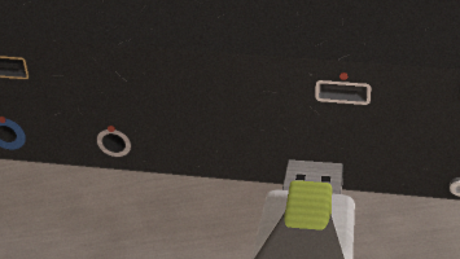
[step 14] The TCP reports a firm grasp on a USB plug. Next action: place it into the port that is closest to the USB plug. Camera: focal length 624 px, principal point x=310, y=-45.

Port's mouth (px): x=343, y=92
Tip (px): x=315, y=169
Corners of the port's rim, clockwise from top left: x=319, y=83, x=367, y=86, x=366, y=102, x=318, y=98
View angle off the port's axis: 37°
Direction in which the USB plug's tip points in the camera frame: [0.09, -0.32, 0.94]
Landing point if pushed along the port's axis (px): x=326, y=92
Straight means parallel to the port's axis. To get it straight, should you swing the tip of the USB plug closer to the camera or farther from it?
closer
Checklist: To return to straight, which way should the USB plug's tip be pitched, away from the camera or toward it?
The tip should be pitched 6° toward the camera.
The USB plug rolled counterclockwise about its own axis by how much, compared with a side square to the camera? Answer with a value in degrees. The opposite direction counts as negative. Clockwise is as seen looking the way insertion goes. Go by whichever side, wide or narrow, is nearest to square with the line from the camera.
6
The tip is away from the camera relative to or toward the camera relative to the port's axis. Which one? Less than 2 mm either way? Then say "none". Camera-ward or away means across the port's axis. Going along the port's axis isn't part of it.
none
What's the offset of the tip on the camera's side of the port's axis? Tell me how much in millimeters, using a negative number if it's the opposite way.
-1
